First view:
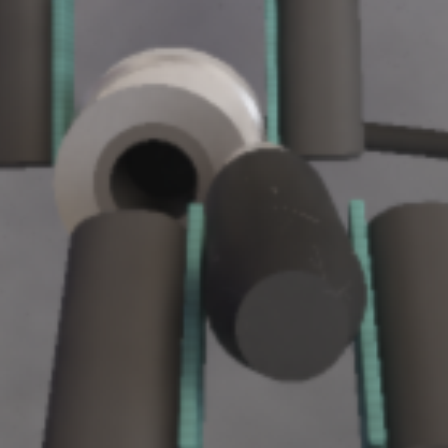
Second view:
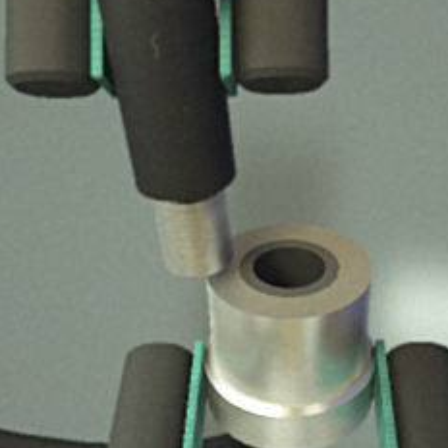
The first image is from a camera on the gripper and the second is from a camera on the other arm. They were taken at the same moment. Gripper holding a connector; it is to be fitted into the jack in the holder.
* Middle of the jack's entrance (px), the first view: [154, 183]
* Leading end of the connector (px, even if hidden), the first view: [261, 180]
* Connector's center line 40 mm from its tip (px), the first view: [284, 287]
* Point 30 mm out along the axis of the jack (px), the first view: [119, 258]
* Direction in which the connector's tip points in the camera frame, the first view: [-0.07, -0.07, 0.99]
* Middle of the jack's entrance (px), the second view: [289, 266]
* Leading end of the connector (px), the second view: [200, 265]
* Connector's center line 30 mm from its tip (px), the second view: [166, 55]
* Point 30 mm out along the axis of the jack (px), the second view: [287, 56]
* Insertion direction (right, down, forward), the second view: [0.01, 0.84, 0.55]
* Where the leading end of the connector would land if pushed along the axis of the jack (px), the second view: [200, 267]
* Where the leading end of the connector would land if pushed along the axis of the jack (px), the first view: [261, 179]
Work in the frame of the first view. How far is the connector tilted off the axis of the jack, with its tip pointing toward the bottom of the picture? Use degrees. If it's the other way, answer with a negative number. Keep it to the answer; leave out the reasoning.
0
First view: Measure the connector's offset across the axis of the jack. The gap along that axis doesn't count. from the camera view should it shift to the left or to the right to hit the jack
to the left
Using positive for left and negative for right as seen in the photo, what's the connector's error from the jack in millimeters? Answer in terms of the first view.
-12 mm
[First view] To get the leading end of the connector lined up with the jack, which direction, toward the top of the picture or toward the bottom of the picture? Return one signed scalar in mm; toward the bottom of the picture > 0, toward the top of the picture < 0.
0
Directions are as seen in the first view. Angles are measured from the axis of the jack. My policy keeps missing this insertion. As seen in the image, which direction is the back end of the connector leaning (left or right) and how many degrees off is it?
Right, 4 degrees
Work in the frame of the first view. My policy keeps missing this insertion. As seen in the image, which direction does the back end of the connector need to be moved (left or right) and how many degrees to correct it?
Left, 4 degrees
